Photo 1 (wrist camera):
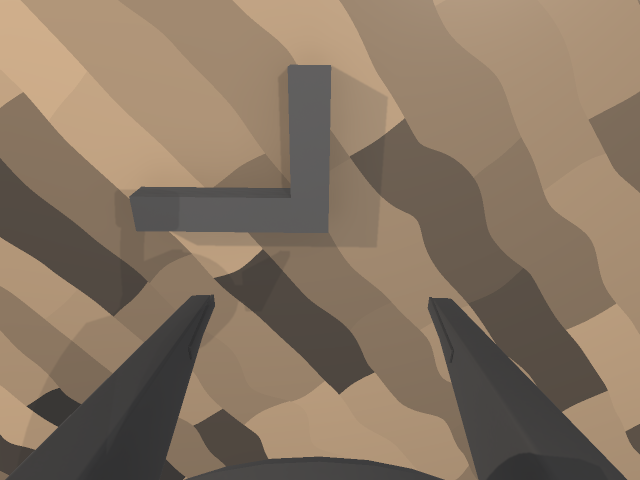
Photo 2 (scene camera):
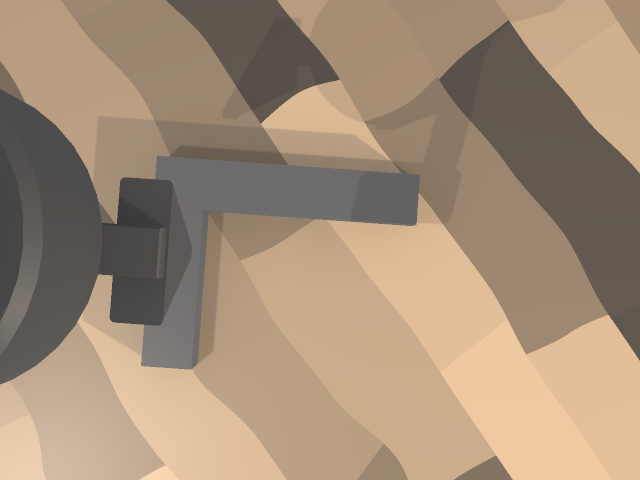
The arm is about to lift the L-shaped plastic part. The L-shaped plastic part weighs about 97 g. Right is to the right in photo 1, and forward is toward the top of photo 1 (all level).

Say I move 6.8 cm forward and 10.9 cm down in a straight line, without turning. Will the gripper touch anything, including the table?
No
